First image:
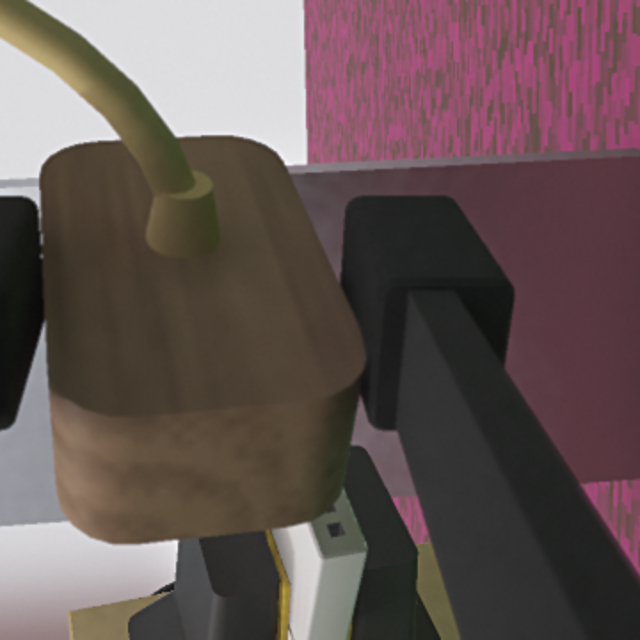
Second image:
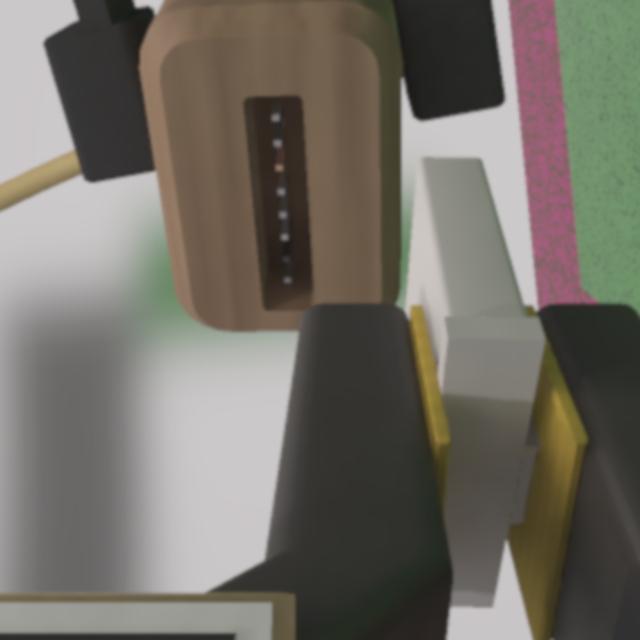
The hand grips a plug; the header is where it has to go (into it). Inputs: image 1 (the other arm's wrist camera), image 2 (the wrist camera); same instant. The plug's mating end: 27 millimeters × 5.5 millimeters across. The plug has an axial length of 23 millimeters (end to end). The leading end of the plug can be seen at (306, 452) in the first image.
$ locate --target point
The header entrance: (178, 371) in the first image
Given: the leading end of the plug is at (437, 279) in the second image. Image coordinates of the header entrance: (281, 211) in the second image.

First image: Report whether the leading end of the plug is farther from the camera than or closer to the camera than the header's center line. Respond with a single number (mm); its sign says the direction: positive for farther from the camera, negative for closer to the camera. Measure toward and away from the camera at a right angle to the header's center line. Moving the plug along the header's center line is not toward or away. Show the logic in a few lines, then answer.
The first image: leading end at (306, 452), header at (178, 371)
The second image: leading end at (437, 279), header at (281, 211)
Let g be the gap along the axis, d the offset away from the first image's camera, and s the offset to the right in the first image
s ≈ 15.0 mm
In the first image it looks 8.9 mm out along the axis: 0.72 g - 0.7 d + 0.07 s = 8.9
In the second image it looks 4.9 mm out along the axis: 0.55 g + 0.76 d - 0.34 s = 4.9
Solving: g = 13.9 mm, d = 3.1 mm
=> 3.1
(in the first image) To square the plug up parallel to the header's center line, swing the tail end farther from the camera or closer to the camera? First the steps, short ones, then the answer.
Leading end at (306, 452)
20 mm back along its center line: (291, 553)
If it were straight, that would be at (290, 558)
The difference has a component of 4.6 px farther from the camera
At about 6.74 px/mm, that's 4.6 / 6.74 = 0.7 mm
Its tail end leans asin(0.7 / 20) = 2° that way, so its leading end points closer to the camera
=> closer
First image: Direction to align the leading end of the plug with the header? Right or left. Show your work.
Leading end at (306, 452), header at (178, 371)
Gap along the axis ≈ 13.9 mm
Pushed straight in, it lands at (319, 365)
Its miss has a component of 139.4 px right
Scale that way ≈ 9.29 px/mm
Offset = 139.4 / 9.29 = 15.0 mm
=> left
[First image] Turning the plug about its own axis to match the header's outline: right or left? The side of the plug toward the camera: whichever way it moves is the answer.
left
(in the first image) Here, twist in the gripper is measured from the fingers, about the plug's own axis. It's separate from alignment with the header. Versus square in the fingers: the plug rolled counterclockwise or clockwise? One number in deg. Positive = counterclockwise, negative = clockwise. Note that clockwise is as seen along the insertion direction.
0
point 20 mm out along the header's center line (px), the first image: (174, 493)
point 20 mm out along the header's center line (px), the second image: (269, 336)
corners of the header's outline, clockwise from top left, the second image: (242, 96), (302, 94), (315, 310), (262, 311)
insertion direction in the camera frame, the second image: [0.03, -0.50, 0.87]
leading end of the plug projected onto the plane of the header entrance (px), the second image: (424, 198)
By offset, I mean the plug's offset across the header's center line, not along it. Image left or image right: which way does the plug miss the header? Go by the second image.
Image right
